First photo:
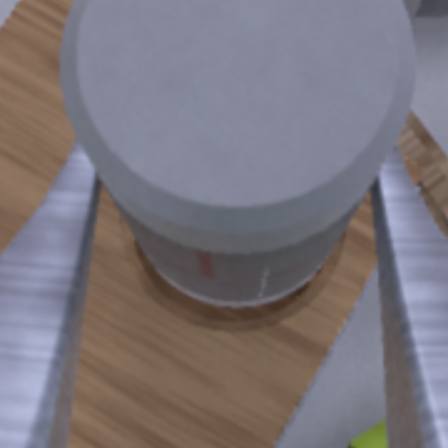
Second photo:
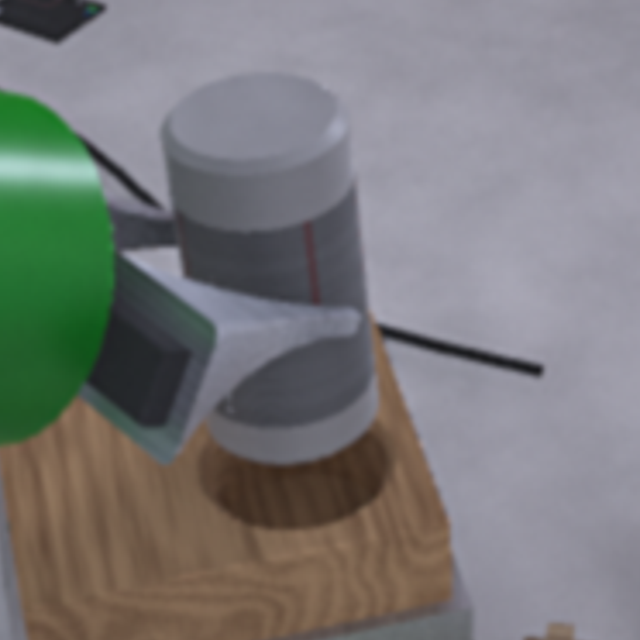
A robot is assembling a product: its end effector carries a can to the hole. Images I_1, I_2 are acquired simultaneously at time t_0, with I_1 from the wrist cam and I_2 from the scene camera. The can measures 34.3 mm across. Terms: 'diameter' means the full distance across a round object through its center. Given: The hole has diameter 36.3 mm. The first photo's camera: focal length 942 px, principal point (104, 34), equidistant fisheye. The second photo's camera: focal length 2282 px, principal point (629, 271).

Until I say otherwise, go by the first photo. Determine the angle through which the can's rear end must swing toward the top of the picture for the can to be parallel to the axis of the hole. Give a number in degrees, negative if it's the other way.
0
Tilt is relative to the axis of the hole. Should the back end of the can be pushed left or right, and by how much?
Right, 3°
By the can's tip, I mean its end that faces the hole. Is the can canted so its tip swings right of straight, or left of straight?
Right
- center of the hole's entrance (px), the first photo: (233, 218)
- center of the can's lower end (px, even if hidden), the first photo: (238, 204)
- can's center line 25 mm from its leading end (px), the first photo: (238, 166)
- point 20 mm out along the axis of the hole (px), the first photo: (241, 194)
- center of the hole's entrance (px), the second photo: (297, 460)
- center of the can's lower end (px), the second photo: (293, 414)
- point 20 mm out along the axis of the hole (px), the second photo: (290, 386)
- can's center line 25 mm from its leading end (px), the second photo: (280, 314)
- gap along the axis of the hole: 12.4 mm
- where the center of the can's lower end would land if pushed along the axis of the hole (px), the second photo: (297, 460)
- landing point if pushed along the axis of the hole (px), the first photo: (233, 218)
